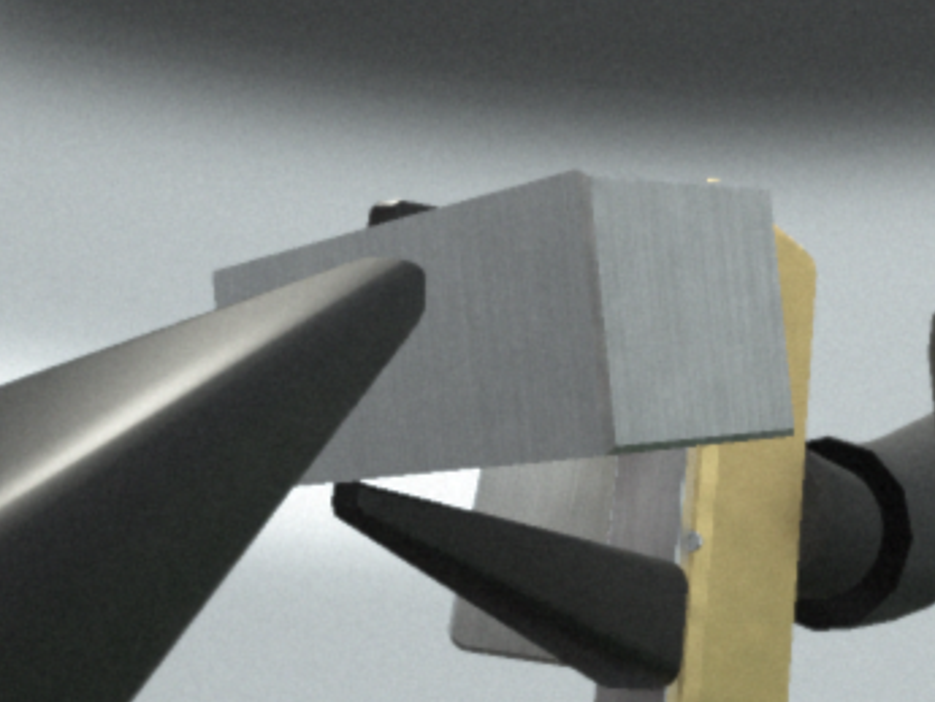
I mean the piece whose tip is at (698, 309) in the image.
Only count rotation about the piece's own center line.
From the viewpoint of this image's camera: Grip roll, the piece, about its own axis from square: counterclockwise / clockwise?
counterclockwise

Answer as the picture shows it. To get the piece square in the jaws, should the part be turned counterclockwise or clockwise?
clockwise
